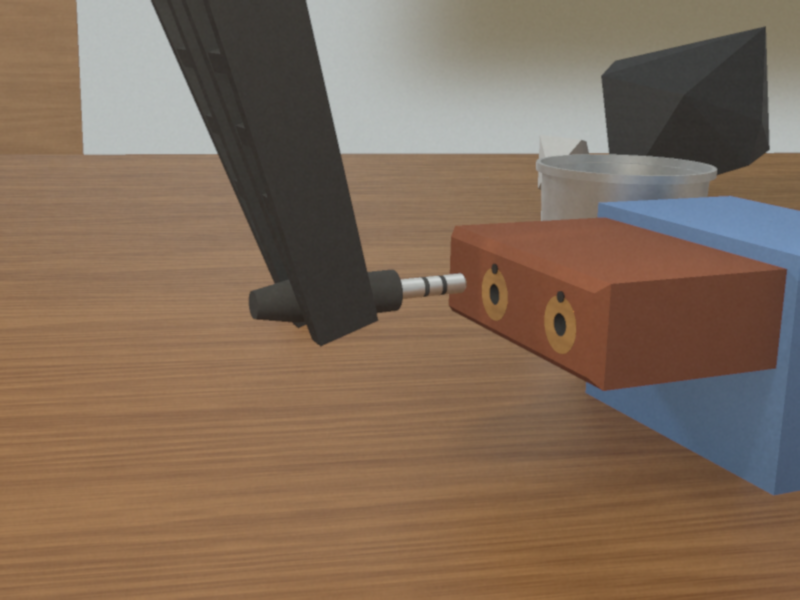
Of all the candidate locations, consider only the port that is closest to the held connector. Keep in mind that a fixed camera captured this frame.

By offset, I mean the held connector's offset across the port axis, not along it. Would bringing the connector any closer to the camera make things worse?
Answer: Yes

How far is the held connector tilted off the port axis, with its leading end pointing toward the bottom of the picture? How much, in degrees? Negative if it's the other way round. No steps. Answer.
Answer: -1

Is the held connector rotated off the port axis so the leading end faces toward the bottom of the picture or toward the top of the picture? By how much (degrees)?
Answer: 1° up

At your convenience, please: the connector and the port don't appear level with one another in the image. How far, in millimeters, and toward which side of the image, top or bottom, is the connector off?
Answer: Toward the top, 2.6 mm

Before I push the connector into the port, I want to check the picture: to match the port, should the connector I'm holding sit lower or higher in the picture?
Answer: lower

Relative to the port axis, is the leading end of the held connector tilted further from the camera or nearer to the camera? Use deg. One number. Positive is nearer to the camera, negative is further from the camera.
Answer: -2

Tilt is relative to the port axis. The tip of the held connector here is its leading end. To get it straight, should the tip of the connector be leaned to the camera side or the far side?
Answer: Lean it 2° to the camera side.

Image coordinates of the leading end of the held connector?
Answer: (463, 282)

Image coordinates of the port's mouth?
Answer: (494, 294)

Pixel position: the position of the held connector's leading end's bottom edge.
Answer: (463, 289)

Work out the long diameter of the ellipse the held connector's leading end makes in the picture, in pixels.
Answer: 13

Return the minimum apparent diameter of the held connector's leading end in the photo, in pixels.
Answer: 6

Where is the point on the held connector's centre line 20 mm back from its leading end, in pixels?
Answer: (362, 293)

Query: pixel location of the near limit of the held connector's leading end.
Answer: (466, 282)

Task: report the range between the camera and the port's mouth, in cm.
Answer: 20.5 cm

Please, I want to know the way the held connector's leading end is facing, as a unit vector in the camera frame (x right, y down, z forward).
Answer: [0.90, -0.10, 0.43]

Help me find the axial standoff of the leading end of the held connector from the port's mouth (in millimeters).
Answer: 7.5

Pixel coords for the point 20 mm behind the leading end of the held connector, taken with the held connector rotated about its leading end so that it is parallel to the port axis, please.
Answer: (360, 291)

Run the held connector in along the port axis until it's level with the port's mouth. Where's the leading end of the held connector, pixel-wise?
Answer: (499, 280)

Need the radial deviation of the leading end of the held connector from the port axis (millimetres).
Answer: 3.5
